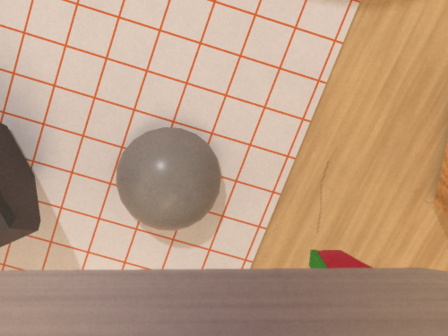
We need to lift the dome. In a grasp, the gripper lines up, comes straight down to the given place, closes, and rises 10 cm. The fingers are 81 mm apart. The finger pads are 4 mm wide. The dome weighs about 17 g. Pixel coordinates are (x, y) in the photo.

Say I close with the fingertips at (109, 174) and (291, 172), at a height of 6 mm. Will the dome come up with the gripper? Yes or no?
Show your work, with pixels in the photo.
Way in: clear.
The fingers overlap it by 18 mm from their tips.
Width at the pads: 45 mm
Once gripped, the pads press on it about 15° from head-on.
Weight: about 17 g
Center of mass: (169, 184), 4 mm horizontally from the middle of where it's gripped
The pads can hold that.
Answer: Yes
